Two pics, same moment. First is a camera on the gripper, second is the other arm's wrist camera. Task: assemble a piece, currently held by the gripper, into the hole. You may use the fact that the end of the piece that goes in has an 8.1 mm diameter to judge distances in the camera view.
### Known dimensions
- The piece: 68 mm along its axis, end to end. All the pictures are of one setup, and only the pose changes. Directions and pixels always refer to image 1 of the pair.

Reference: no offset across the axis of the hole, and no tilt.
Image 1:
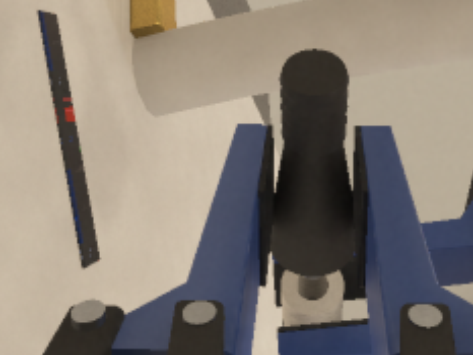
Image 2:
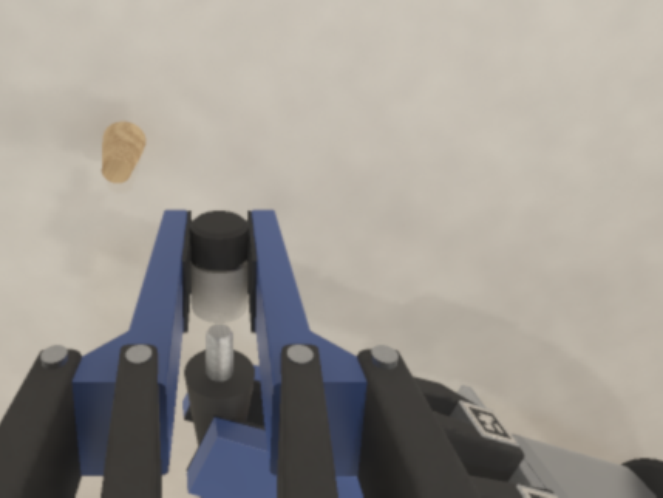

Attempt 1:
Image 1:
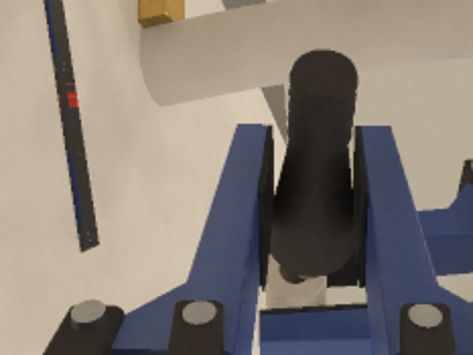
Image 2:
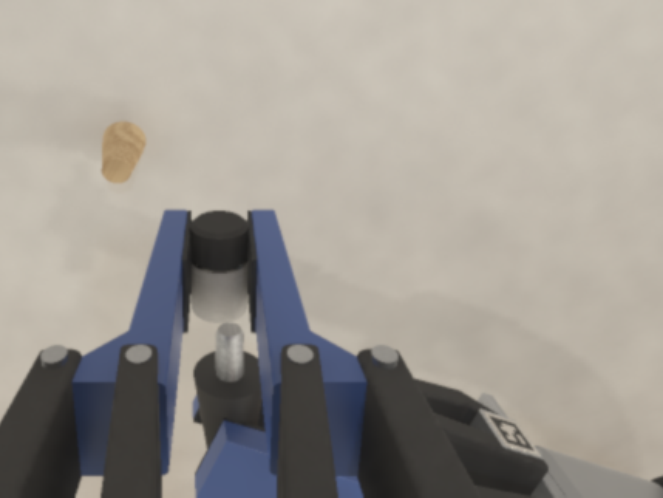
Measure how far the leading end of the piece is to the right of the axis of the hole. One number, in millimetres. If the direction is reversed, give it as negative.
3
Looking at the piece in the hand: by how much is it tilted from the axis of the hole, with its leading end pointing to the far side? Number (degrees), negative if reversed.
0
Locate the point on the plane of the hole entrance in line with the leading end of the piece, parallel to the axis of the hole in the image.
(308, 278)
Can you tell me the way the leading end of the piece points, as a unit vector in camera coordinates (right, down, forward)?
[-0.04, 0.76, 0.65]

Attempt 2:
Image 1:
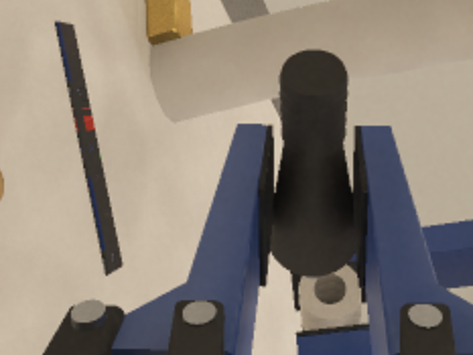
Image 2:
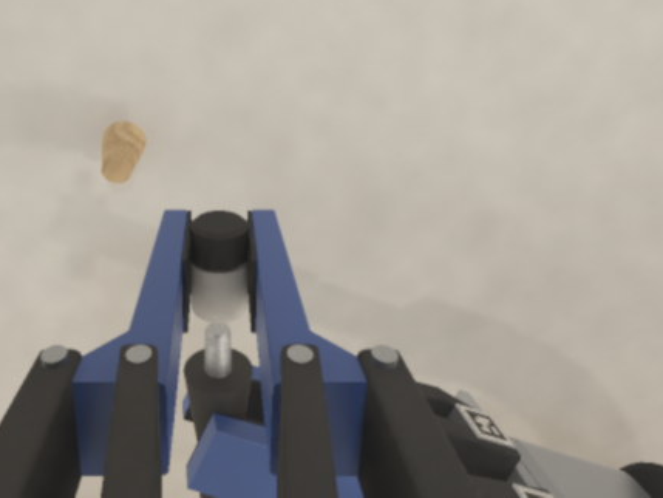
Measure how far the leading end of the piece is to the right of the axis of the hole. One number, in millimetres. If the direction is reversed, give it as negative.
-4
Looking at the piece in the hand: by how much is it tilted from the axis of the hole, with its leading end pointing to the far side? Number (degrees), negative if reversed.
0
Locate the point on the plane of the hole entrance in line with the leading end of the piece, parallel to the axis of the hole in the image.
(314, 288)
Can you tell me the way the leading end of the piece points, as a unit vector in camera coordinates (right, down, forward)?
[0.00, 0.76, 0.65]

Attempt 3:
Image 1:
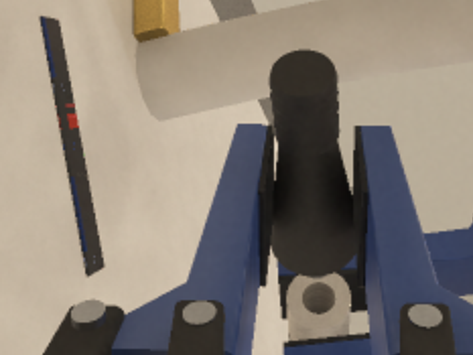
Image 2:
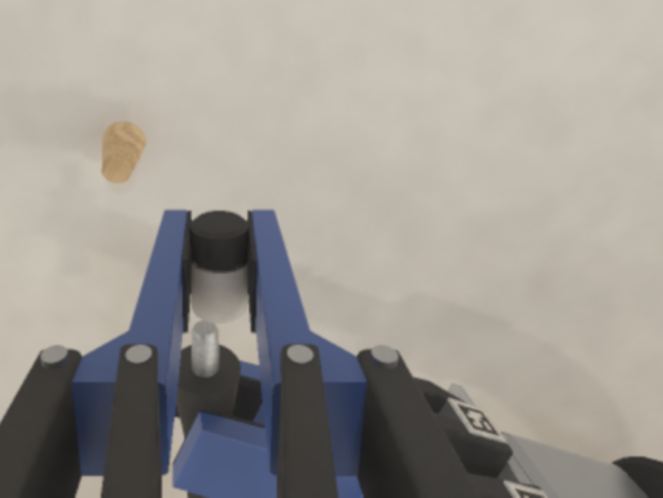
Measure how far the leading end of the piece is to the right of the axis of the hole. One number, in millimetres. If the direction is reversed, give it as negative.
0
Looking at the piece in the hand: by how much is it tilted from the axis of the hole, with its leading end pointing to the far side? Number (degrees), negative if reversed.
0
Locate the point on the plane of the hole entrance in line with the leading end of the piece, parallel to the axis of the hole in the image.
(317, 281)
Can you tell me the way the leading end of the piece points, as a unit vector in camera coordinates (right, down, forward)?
[0.05, 0.76, 0.65]

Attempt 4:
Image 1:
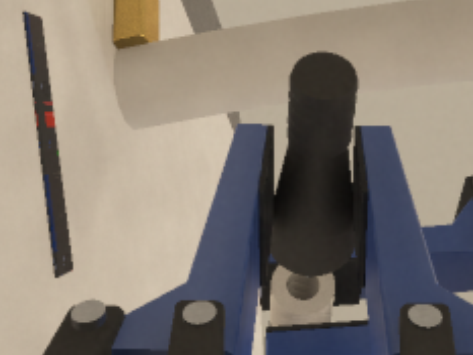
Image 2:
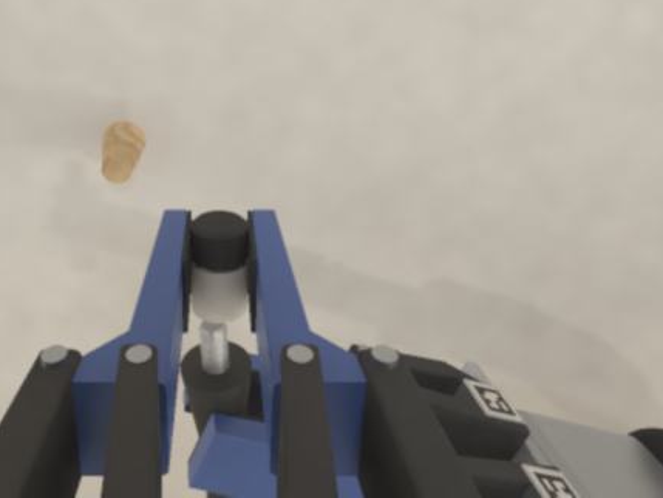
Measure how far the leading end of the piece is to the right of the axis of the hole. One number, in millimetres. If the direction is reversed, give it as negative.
1
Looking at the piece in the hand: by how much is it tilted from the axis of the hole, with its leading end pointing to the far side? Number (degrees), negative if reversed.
4
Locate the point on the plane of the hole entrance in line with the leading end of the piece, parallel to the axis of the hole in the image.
(307, 276)
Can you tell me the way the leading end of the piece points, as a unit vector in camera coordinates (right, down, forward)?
[-0.04, 0.75, 0.67]
